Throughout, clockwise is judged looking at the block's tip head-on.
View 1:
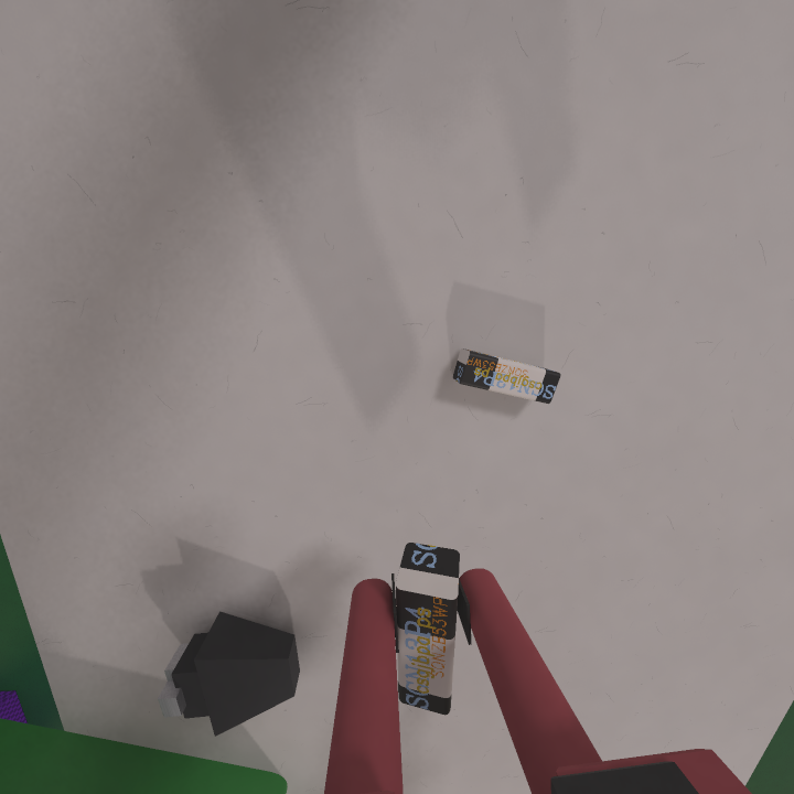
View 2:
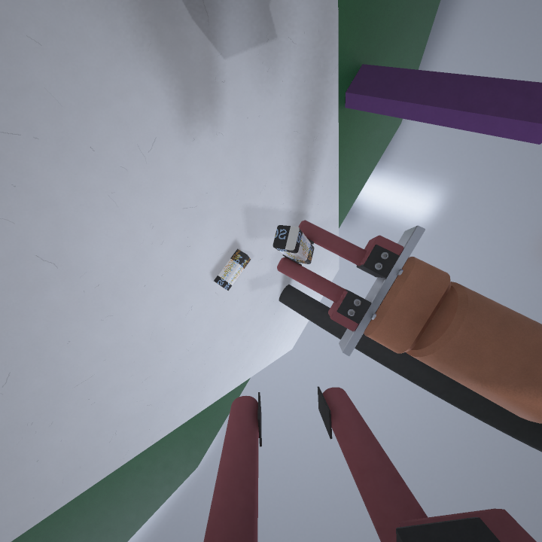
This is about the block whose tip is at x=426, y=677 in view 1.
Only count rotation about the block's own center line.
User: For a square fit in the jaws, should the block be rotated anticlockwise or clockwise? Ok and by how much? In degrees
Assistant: 17 deg clockwise
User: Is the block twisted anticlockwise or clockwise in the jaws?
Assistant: anticlockwise
